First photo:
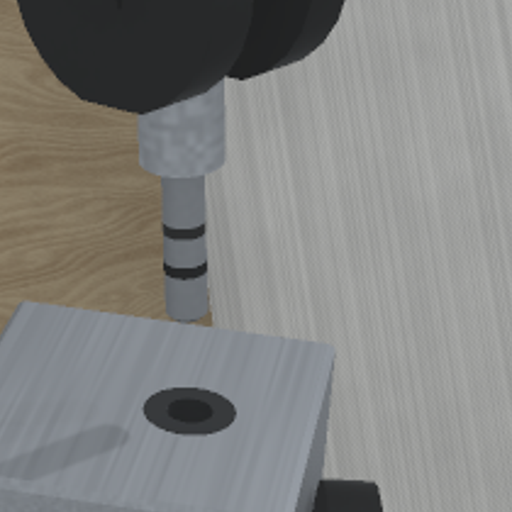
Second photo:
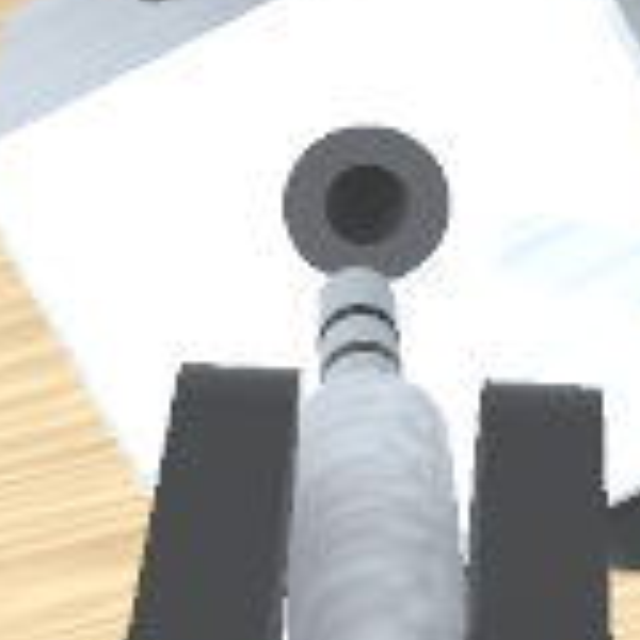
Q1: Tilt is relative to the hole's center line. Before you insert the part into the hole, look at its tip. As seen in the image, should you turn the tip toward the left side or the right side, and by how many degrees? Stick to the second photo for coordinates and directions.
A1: The right side, 4.3 degrees

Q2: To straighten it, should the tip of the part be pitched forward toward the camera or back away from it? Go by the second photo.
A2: The tip should be pitched back away from the camera.

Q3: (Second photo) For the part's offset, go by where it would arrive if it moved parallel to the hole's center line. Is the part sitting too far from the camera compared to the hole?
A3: Yes

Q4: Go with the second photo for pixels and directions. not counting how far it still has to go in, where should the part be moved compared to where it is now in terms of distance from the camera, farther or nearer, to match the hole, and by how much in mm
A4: nearer, 1.2 mm
